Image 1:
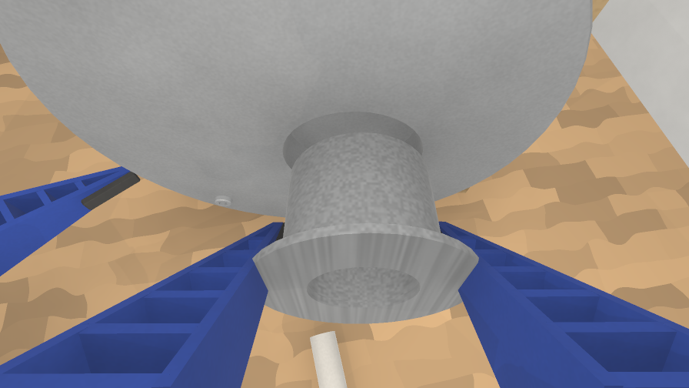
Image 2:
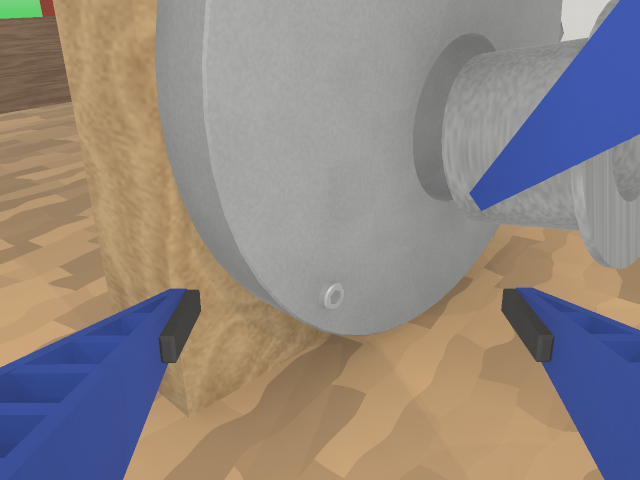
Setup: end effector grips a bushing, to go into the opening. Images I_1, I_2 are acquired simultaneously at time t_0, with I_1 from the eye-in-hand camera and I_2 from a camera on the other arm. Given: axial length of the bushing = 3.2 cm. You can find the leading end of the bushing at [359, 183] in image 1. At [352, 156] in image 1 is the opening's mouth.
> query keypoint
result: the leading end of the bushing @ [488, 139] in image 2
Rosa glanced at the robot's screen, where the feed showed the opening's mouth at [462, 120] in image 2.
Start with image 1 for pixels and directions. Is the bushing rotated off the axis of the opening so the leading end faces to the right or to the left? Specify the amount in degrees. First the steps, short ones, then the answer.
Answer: Leading end at [359, 183]
30 mm back along its center line: [362, 281]
If it were straight, that would be at [361, 287]
The difference has a component of 1.0 px to the right
At about 4.06 px/mm, that's 1.0 / 4.06 = 0.2 mm
Its back end leans asin(0.2 / 30) = 0° that way
Final answer: 0 degrees
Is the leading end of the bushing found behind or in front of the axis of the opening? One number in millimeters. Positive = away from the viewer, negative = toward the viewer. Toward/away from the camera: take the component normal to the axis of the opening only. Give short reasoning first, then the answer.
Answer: Image 1: leading end at [359, 183], opening at [352, 156]
Image 2: leading end at [488, 139], opening at [462, 120]
Let g be the gap along the axis, d the offset away from image 1's camera, and s the offset to the right in image 1
s ≈ 1.7 mm
In image 1 it looks 7.7 mm out along the axis: 0.85 g + 0.53 d - 0.01 s = 7.7
In image 2 it looks 3.4 mm across the axis (down is positive): 0.96 d - 0.27 s = 3.4
Solving: g = 6.6 mm, d = 4.0 mm
Final answer: +4.0
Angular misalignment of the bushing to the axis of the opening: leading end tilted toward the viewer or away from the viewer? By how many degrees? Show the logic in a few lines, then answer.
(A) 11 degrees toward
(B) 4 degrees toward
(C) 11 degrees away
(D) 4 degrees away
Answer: If it were straight, the bushing would be seen about 62° from end-on
It's seen about 51° from end-on
Its back end leans 62 - 51 = 11° toward the viewer, so its leading end points away from the viewer
Final answer: C
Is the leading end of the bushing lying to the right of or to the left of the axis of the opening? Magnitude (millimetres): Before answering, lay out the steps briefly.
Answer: Leading end at [359, 183], opening at [352, 156]
Gap along the axis ≈ 6.6 mm
Pushed straight in, it lands at [358, 163]
Its miss has a component of 5.9 px to the right
Scale that way ≈ 3.38 px/mm
Offset = 5.9 / 3.38 = 1.7 mm
Final answer: 1.7 mm right
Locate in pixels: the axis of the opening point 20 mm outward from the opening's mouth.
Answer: [353, 221]
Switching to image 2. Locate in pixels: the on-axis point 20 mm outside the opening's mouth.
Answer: [541, 133]
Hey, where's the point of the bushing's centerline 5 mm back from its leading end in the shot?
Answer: [508, 139]
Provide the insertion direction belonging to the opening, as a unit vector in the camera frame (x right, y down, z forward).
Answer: [-0.72, -0.28, 0.64]
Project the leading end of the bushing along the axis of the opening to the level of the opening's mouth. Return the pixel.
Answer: [464, 135]
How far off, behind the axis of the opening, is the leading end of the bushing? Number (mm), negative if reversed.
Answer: +2.8
